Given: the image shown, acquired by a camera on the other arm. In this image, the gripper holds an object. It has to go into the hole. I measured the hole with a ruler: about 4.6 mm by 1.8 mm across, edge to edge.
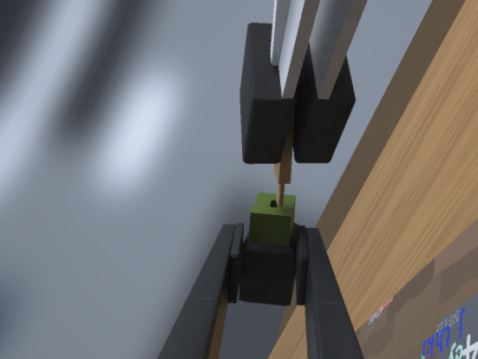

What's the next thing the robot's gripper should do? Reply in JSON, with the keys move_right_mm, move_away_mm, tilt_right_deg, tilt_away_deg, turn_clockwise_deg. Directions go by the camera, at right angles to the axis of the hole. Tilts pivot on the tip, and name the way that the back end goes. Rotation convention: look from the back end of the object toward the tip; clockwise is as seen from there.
{"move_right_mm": -1.4, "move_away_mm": 2.6, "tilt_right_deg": 0, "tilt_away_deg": -3, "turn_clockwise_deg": 15}
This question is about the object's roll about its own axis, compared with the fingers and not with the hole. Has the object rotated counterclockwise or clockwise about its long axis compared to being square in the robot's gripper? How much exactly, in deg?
Hard to tell from this view: probably between 17° clockwise and 12° counterclockwise. A closer look or another angle would help.
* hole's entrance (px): (274, 203)
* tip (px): (279, 203)
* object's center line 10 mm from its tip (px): (282, 164)
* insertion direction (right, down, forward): [-0.07, 0.97, 0.22]
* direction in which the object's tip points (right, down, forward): [-0.08, 0.98, 0.17]
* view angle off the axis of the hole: 66°
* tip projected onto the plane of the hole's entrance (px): (279, 208)
